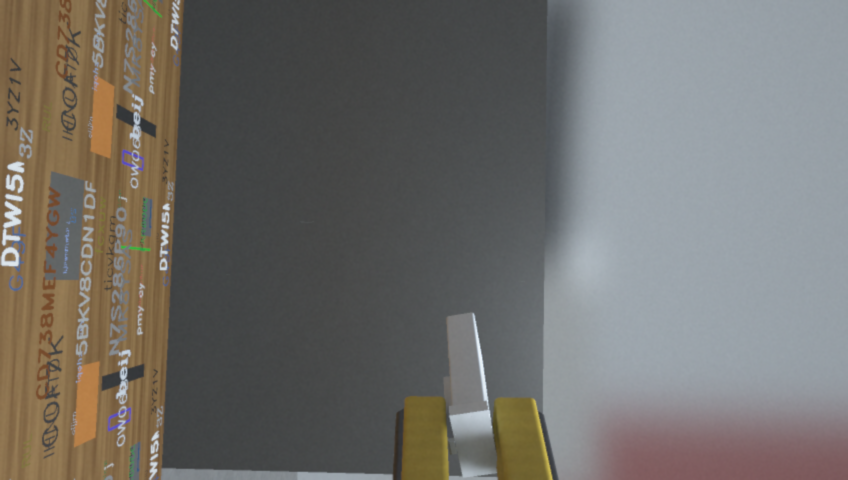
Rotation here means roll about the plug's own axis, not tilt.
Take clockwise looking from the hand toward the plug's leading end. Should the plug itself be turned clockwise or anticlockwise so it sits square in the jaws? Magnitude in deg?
12° clockwise

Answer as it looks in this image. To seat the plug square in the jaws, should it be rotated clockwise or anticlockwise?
clockwise

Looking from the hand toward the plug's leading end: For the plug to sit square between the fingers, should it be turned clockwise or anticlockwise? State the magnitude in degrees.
12° clockwise

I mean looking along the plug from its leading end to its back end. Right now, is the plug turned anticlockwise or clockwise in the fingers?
clockwise
